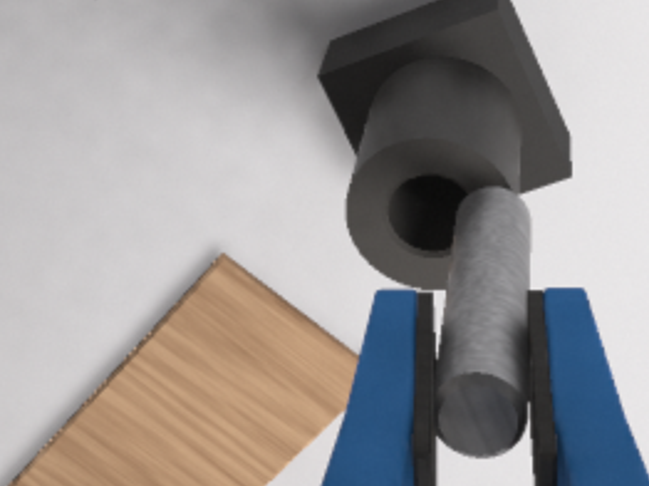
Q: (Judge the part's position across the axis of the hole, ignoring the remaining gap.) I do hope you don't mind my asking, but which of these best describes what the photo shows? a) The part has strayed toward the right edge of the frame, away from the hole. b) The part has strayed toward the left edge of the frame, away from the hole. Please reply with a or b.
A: a

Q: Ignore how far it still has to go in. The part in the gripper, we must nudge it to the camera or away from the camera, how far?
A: Away from the camera, 2 mm.

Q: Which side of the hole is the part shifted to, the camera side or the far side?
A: The camera side, 2 mm.

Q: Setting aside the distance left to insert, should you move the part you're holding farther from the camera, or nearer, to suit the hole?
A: Farther

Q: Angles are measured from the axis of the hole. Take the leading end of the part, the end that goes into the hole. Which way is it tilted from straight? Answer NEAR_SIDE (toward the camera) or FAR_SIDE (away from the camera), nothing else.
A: FAR_SIDE

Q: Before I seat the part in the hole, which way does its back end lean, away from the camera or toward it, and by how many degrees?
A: Toward the camera, by 5 degrees.

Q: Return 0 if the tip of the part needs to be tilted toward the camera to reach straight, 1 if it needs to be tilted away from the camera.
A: 0
